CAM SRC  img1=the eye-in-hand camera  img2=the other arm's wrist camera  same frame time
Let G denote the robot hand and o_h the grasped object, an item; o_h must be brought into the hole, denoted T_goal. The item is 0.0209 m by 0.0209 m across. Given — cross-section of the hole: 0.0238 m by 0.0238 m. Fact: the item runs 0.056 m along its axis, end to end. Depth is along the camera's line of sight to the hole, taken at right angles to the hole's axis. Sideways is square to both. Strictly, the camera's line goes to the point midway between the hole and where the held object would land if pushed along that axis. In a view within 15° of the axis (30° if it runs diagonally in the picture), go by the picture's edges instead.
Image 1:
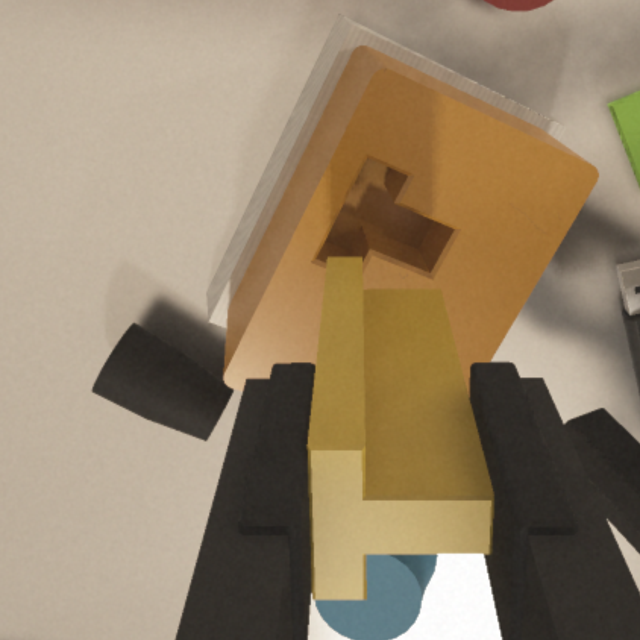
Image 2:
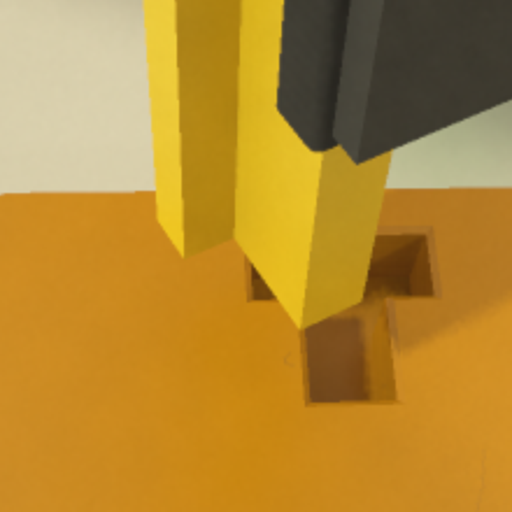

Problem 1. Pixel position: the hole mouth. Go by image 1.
[393, 232]
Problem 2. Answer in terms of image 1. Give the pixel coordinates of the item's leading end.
[384, 308]
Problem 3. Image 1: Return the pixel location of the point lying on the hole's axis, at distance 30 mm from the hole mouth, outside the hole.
[426, 303]
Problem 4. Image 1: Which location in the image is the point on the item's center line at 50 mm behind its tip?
[398, 491]
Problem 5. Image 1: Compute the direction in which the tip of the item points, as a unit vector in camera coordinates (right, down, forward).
[0.02, -0.25, 0.97]
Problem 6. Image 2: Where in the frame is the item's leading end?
[282, 251]
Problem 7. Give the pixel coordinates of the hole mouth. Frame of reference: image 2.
[346, 312]
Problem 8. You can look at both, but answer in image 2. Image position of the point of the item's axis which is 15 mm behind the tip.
[290, 160]
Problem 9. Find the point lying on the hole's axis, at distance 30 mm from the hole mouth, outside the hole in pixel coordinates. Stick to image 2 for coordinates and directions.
[385, 182]
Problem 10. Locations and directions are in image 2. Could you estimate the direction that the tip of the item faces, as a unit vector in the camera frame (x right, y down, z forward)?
[-0.05, 0.52, 0.85]
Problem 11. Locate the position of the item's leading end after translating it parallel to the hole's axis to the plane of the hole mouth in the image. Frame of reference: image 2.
[272, 312]
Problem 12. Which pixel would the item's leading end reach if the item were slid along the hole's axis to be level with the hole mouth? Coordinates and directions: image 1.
[371, 270]
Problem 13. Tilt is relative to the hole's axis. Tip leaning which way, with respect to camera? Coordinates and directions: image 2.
Toward the camera.
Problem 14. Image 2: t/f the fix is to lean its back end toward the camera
true
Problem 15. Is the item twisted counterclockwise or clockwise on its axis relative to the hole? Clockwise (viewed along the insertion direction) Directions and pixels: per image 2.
counterclockwise
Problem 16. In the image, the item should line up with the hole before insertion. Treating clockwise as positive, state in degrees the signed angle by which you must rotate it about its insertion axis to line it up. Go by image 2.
+27°
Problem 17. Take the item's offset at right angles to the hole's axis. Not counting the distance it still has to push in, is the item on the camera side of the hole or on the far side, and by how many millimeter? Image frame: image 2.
On the camera side, 2.3 mm.
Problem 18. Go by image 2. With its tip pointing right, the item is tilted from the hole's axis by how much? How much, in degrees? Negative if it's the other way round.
3
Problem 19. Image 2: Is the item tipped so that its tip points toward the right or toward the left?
Its tip points toward the right.
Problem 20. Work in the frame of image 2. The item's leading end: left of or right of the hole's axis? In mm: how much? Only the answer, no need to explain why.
left, 9.2 mm
